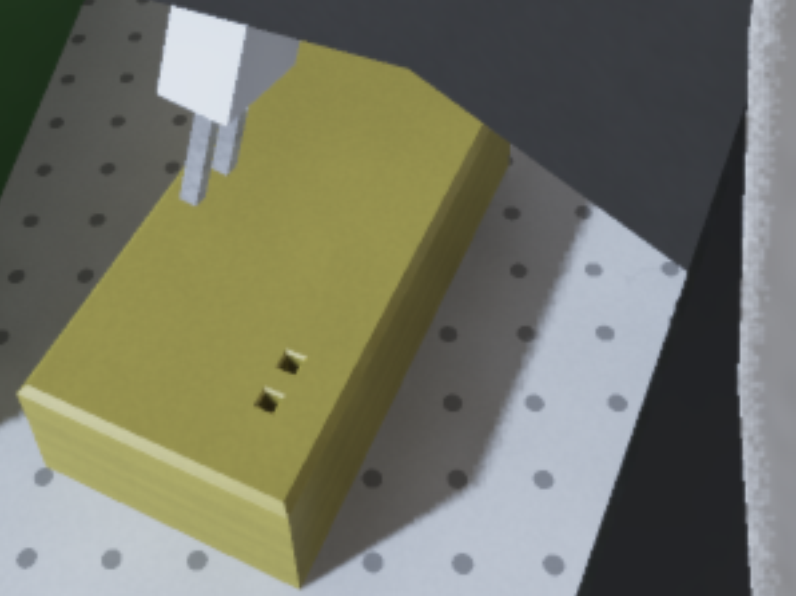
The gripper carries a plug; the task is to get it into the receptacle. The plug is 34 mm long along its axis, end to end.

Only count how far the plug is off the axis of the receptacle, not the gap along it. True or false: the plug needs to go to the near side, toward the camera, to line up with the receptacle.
False
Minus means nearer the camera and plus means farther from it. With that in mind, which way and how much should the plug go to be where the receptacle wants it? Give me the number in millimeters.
+7.2 mm
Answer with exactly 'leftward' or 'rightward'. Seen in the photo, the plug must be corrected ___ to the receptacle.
rightward
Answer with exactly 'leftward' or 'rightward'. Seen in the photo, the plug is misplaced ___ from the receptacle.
leftward
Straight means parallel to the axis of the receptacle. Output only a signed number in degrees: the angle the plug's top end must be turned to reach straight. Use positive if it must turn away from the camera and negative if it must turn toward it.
-8
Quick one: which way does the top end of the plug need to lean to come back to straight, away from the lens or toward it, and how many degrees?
Toward the lens, 8°
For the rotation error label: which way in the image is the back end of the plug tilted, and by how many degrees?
Right, 17°
